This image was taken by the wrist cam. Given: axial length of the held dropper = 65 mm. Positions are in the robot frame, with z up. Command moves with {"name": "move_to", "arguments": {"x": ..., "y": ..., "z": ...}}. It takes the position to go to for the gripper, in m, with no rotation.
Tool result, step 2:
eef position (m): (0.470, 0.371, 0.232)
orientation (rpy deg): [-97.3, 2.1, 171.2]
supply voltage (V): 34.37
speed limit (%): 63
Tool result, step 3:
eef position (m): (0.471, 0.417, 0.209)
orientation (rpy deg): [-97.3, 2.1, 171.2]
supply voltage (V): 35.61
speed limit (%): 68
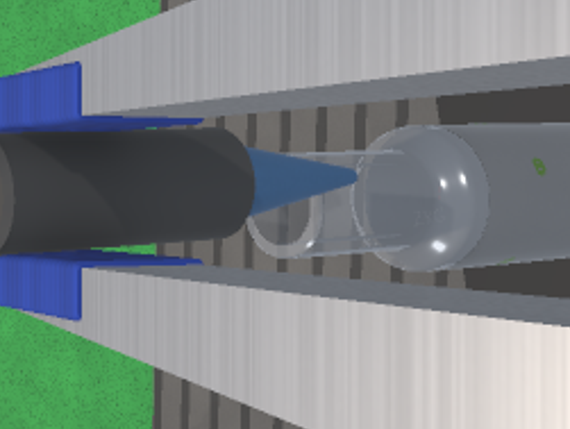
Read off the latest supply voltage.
35.61 V

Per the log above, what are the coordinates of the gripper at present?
(0.471, 0.417, 0.209)

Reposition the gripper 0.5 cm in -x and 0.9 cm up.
{"name": "move_to", "arguments": {"x": 0.466, "y": 0.417, "z": 0.218}}
